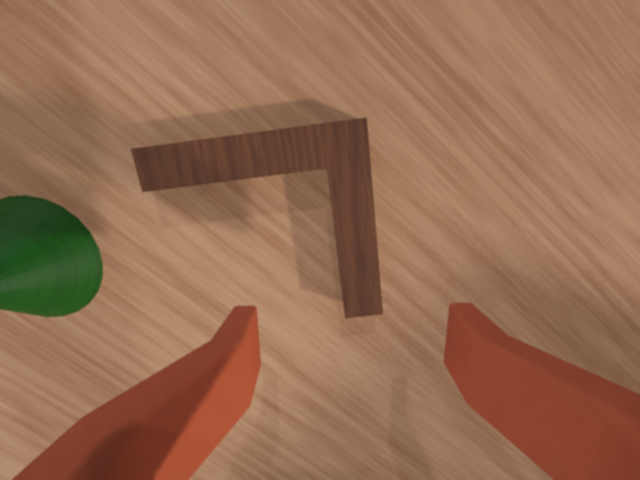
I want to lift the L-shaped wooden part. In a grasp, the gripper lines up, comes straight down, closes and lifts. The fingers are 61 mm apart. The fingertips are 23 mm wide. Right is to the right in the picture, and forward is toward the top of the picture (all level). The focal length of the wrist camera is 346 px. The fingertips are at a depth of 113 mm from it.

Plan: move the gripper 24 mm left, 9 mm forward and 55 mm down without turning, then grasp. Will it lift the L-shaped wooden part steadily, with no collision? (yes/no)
no

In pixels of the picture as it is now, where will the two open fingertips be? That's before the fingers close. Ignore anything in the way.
(226, 256) and (355, 254)

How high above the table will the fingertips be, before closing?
9 mm

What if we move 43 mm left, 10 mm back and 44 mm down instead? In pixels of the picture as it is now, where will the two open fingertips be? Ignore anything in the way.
(181, 303) and (315, 301)

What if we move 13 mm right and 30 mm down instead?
(304, 296) and (453, 294)

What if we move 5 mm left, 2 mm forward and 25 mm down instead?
(255, 298) and (410, 296)

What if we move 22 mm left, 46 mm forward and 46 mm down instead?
(219, 178) and (366, 176)
